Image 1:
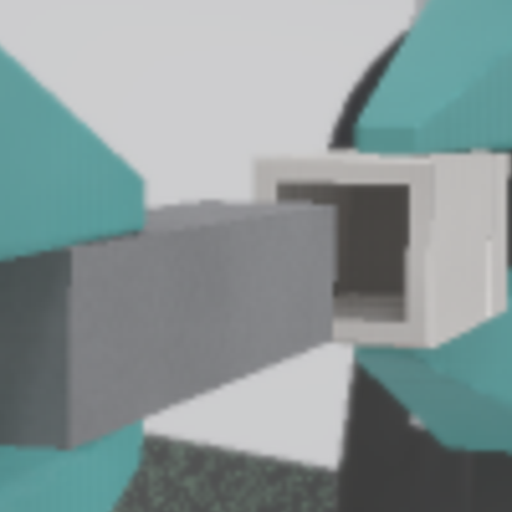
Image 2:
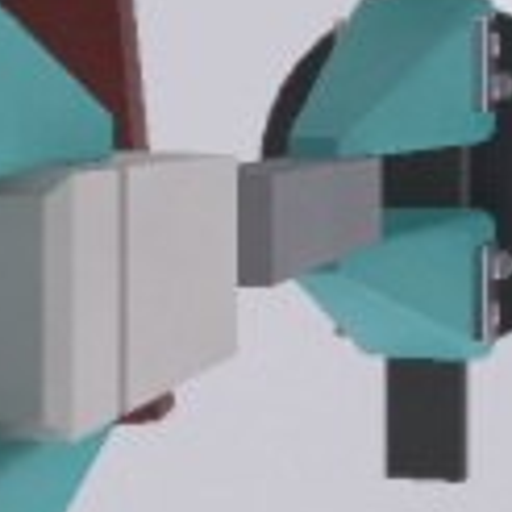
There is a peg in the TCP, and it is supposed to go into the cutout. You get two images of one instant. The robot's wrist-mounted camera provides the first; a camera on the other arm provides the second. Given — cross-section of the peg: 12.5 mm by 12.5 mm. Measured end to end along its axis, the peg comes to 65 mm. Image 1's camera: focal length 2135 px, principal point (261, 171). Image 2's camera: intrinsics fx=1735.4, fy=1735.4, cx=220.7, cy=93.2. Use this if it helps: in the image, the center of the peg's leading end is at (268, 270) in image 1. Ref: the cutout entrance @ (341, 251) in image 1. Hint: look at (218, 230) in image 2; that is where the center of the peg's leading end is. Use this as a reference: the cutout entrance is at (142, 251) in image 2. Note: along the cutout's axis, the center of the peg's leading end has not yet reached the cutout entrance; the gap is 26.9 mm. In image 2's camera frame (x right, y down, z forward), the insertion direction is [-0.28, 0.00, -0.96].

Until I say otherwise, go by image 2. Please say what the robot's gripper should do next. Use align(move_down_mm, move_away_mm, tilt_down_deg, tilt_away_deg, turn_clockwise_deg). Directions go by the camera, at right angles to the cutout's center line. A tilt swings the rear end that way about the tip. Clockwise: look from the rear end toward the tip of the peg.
align(0.0, 0.0, 0, 0, 0)
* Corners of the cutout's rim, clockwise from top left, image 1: (276, 181), (409, 184), (407, 323), (274, 317)
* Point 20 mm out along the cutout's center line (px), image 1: (288, 265)
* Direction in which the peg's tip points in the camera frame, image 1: [0.28, -0.03, 0.96]
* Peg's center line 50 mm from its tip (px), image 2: (317, 203)
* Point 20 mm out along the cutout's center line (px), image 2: (200, 235)
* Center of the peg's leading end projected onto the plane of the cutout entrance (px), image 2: (142, 251)
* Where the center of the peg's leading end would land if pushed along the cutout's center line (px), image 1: (341, 251)
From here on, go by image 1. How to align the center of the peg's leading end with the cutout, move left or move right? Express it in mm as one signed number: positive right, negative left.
0
